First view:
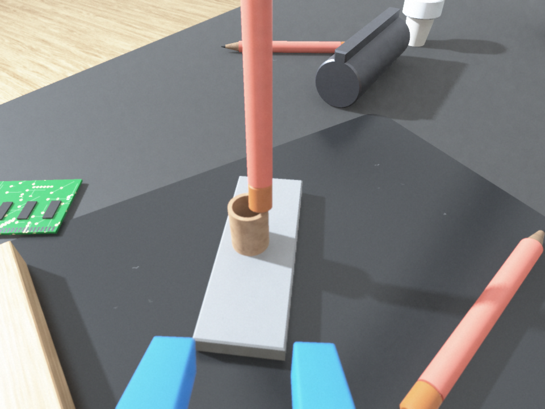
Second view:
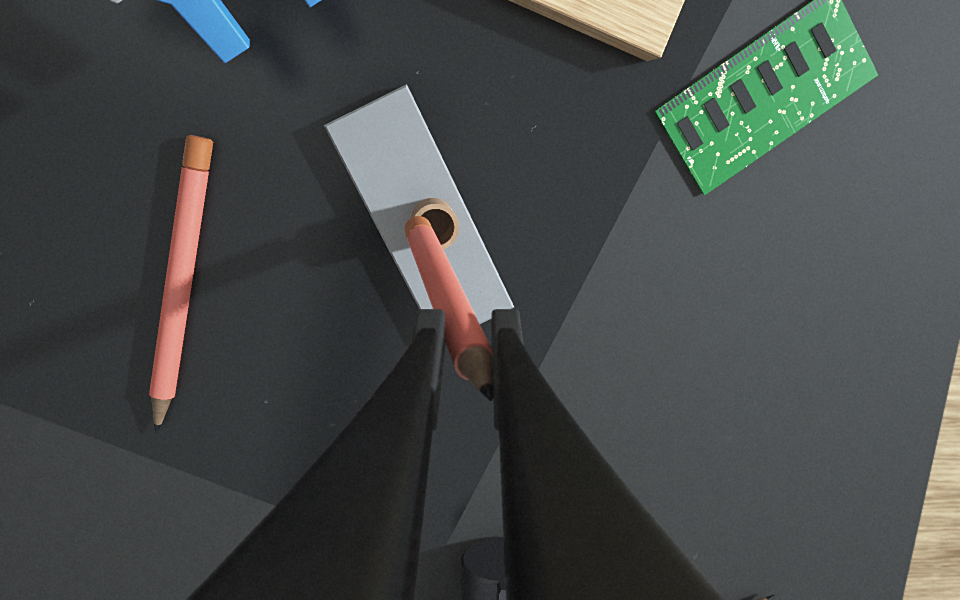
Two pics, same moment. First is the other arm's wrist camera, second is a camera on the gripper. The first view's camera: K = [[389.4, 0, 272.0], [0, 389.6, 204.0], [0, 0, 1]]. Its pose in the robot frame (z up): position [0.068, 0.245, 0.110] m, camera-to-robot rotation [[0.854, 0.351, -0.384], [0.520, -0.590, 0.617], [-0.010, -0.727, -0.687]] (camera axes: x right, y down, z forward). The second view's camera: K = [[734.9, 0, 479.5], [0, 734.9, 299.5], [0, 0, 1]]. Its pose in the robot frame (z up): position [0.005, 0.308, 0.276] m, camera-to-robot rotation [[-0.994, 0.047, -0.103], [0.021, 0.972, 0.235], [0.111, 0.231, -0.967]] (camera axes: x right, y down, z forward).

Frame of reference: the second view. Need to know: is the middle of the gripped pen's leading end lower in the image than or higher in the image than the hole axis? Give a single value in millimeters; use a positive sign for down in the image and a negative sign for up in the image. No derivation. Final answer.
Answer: -0.2
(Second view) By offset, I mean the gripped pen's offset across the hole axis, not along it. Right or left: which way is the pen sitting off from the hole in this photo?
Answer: left
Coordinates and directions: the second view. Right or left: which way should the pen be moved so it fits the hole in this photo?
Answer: right
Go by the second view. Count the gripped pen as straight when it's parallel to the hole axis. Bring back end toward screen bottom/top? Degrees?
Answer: Toward screen top, 9°
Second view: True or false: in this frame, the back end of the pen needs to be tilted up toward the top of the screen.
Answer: True
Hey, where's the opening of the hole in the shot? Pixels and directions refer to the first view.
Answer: (248, 206)
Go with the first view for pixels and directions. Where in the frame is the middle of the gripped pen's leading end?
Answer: (260, 207)
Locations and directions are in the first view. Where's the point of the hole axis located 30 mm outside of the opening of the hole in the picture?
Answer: (244, 152)
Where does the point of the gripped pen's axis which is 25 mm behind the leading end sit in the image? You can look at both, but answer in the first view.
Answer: (259, 156)
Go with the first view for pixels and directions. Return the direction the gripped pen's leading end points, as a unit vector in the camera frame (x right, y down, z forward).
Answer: [0.00, 0.84, 0.54]
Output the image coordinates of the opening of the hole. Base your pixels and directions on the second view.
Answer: (435, 227)
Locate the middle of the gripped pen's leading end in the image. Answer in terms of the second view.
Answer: (417, 228)
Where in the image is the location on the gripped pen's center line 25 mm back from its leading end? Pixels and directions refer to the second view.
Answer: (426, 248)
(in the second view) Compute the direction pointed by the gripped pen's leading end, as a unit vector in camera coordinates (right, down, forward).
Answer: [-0.20, -0.38, 0.90]
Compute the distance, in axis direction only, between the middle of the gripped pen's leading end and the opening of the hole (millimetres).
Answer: 2.8 mm
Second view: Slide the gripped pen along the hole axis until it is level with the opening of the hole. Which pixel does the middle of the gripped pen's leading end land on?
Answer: (417, 227)
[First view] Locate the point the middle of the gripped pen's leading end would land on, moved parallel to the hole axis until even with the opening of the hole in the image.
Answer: (261, 212)
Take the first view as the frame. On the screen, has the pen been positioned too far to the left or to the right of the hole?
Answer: It has been positioned too far to the right.
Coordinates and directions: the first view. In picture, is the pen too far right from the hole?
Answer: Yes
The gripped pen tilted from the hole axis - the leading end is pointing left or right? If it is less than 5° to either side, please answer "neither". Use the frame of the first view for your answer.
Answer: neither
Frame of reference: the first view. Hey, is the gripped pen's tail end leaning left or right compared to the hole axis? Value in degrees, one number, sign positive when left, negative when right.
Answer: -1
